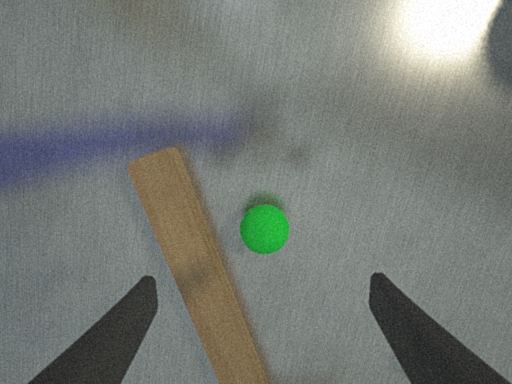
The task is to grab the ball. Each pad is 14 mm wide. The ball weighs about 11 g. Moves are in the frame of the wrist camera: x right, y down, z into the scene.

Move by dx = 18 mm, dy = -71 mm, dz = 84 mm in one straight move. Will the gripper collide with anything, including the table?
No.

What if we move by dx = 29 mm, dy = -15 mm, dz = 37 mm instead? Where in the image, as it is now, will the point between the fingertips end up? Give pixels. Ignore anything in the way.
(325, 234)

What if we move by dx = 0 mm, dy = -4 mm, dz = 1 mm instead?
(262, 277)
